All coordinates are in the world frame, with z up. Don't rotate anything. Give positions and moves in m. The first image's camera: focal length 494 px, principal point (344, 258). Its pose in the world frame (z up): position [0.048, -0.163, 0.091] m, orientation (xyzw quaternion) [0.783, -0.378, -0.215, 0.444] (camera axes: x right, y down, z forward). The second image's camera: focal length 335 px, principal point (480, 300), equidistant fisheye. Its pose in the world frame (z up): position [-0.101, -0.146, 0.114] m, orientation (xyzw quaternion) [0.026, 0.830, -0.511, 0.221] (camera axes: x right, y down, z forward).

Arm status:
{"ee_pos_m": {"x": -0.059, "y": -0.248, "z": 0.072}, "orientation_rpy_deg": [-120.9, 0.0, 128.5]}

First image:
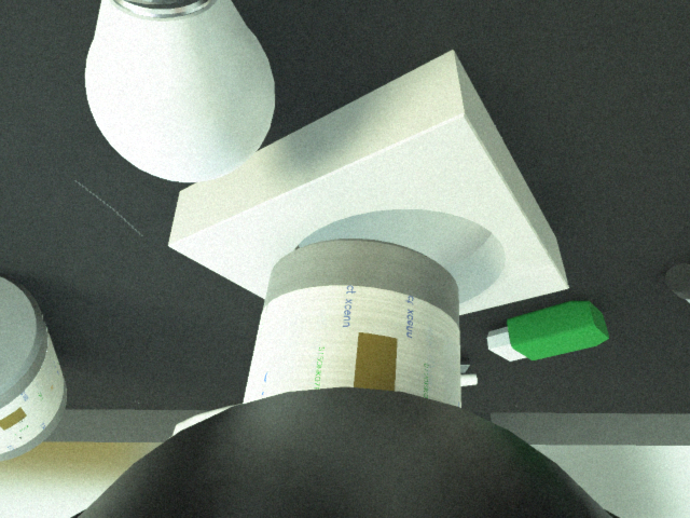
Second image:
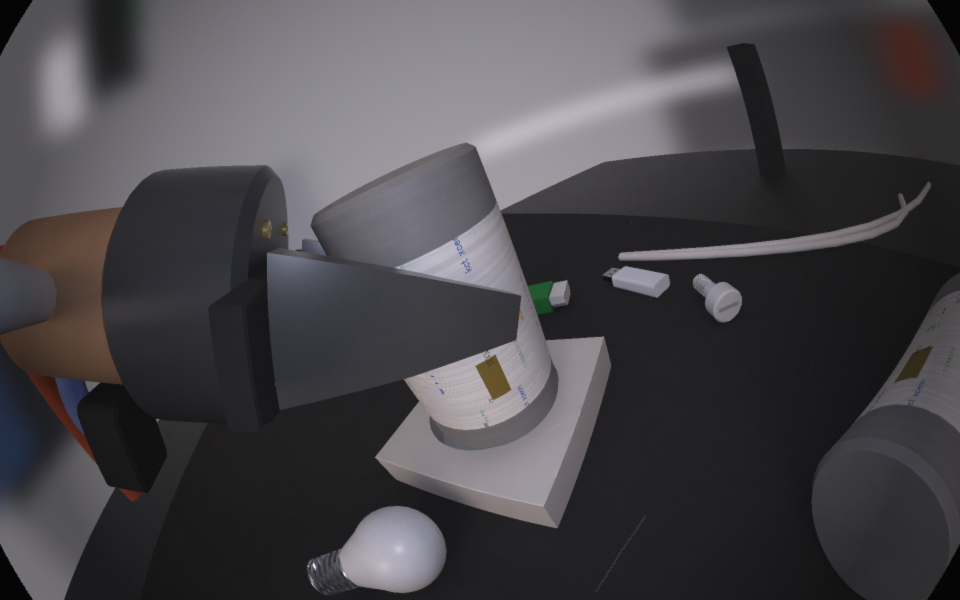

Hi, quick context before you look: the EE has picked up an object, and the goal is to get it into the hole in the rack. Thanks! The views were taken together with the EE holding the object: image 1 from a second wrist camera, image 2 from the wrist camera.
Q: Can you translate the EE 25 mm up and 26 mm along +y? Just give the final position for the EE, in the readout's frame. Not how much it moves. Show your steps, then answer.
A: Now at {"x": -0.059, "y": -0.248, "z": 0.072}
Move by {"x": 0.000, "y": 0.026, "z": 0.025}
x: -0.059 + 0.000 = -0.059
y: -0.248 + 0.026 = -0.222
z: 0.072 + 0.025 = 0.097
Answer: {"x": -0.059, "y": -0.222, "z": 0.097}
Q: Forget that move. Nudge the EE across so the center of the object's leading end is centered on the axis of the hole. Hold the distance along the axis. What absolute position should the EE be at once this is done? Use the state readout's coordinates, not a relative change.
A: {"x": -0.053, "y": -0.256, "z": 0.072}
